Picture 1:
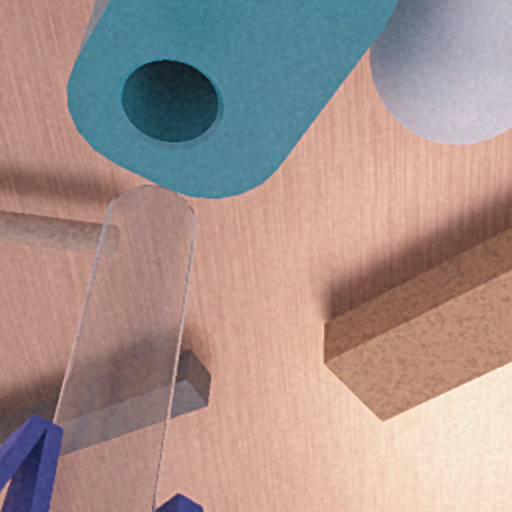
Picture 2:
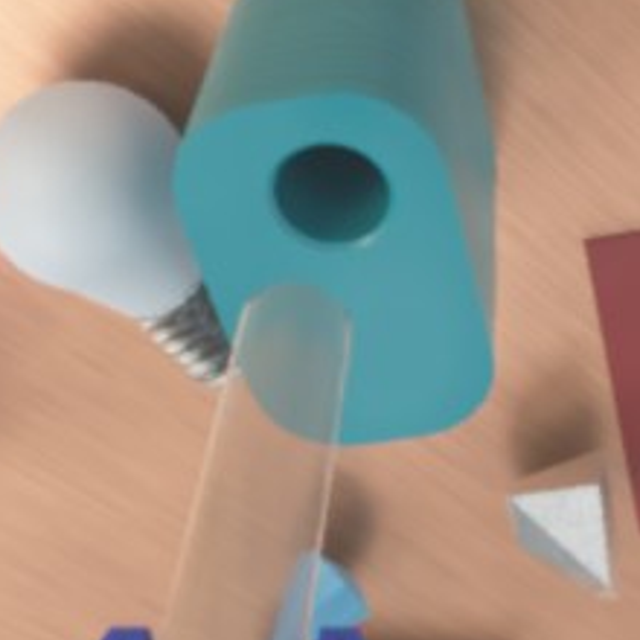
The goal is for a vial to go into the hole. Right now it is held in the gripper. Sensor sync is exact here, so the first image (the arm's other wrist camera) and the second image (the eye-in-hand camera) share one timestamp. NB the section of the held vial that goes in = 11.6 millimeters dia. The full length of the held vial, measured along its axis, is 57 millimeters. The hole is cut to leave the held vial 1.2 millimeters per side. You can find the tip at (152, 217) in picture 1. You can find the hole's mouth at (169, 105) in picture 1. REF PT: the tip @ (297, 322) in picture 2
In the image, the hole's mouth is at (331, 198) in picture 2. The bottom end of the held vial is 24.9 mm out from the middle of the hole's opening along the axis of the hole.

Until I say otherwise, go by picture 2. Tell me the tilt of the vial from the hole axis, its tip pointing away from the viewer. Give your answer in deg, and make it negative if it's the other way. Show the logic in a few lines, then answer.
If it were straight, the vial would be seen about 38° from end-on
It's seen about 38° from end-on
Its back end leans 38 - 38 = 0°
Final answer: 0
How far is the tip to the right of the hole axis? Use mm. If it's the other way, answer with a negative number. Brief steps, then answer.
Tip at (297, 322), hole at (331, 198)
Gap along the axis ≈ 24.9 mm
Pushed straight in, it lands at (322, 195)
Its miss has a component of 9.6 px to the left
Scale that way ≈ 8.5 px/mm
Offset = 9.6 / 8.5 = 1.1 mm
Final answer: -1.1
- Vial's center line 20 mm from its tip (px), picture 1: (130, 327)
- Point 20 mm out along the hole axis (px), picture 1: (152, 188)
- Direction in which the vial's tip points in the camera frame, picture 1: [0.00, -0.64, 0.77]
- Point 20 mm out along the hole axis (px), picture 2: (313, 297)
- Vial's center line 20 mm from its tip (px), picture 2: (271, 452)
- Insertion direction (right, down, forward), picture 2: [0.00, -0.64, 0.77]
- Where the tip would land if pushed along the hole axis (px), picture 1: (174, 111)
